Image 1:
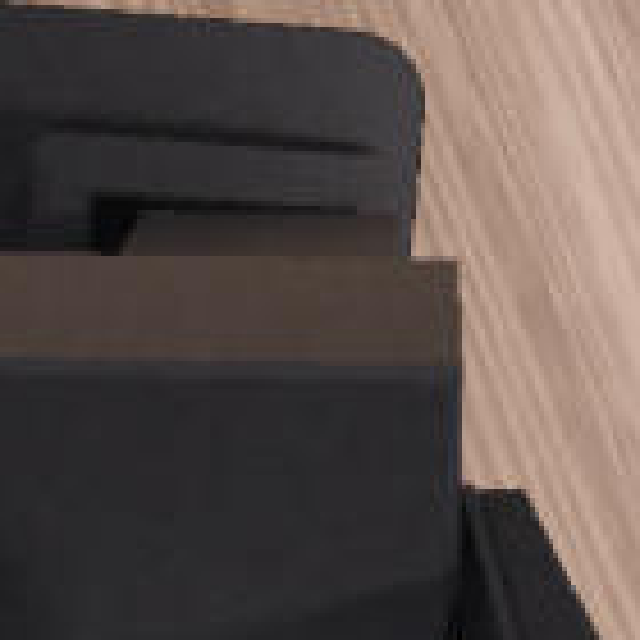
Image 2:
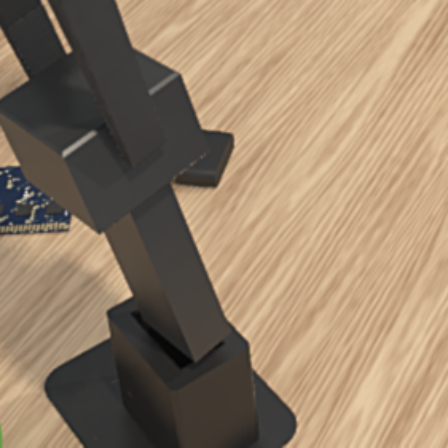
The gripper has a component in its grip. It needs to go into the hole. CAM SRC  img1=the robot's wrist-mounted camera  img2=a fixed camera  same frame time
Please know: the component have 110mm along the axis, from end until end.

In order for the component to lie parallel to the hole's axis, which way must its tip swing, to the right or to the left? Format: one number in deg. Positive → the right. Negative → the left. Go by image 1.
-7

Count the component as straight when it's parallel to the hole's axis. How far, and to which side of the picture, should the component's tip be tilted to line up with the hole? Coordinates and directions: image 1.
7° to the left

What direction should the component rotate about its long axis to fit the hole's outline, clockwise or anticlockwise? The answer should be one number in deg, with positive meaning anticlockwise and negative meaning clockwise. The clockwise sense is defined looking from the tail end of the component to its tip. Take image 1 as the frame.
-5

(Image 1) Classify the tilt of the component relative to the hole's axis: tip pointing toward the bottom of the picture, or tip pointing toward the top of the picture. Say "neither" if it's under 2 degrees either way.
up
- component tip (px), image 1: (270, 276)
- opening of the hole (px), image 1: (214, 273)
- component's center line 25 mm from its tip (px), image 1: (254, 332)
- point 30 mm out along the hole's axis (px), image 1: (220, 300)
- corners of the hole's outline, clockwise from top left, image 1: (92, 196), (346, 216), (334, 349), (82, 330)
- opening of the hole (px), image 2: (176, 328)
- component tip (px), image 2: (187, 325)
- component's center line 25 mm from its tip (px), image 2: (165, 276)
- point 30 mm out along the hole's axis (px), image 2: (167, 267)
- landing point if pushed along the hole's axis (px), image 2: (188, 338)
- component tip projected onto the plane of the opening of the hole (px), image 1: (267, 271)
